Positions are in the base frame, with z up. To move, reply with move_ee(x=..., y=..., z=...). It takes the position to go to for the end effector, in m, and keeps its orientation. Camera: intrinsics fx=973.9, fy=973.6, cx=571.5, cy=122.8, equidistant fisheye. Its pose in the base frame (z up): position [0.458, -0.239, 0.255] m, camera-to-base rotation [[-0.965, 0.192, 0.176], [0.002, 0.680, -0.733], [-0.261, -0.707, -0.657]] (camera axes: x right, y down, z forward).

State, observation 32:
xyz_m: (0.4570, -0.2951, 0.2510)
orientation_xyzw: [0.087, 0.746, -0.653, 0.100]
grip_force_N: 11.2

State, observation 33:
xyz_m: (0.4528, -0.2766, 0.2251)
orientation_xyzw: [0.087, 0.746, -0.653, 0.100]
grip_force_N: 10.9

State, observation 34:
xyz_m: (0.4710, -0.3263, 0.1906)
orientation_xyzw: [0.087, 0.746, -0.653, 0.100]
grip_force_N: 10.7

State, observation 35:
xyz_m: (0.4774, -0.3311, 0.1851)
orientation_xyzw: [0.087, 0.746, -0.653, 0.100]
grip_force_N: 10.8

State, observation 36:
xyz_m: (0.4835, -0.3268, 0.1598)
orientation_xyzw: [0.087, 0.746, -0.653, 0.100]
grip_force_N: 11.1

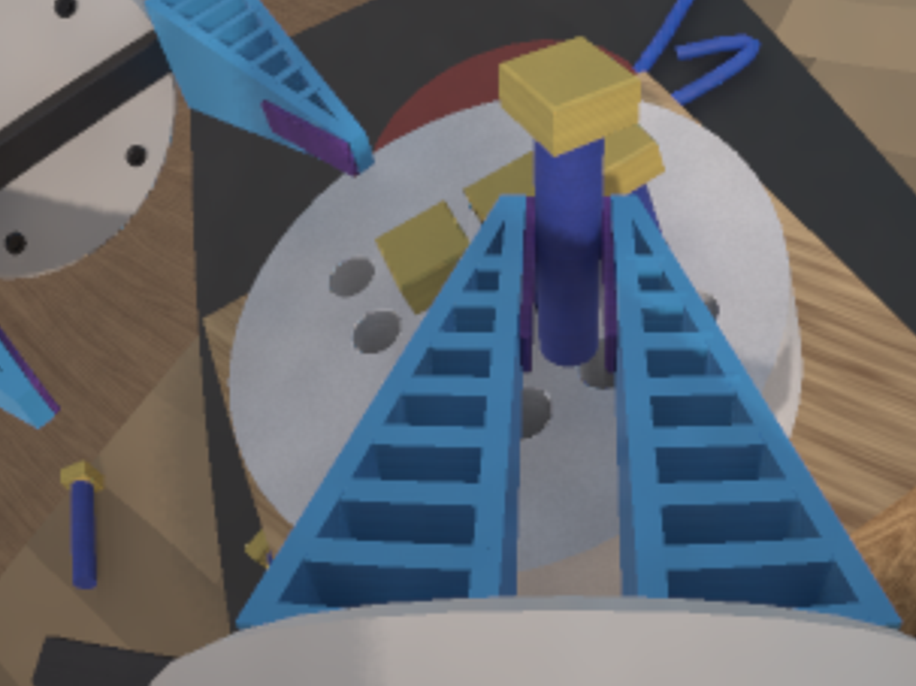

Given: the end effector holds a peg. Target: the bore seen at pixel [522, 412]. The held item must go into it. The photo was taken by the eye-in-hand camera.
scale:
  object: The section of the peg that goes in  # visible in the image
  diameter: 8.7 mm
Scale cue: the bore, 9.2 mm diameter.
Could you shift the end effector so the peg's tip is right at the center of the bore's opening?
move_ee(x=0.4934, y=-0.3217, z=0.1506)
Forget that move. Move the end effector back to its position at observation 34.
move_ee(x=0.4710, y=-0.3263, z=0.1906)
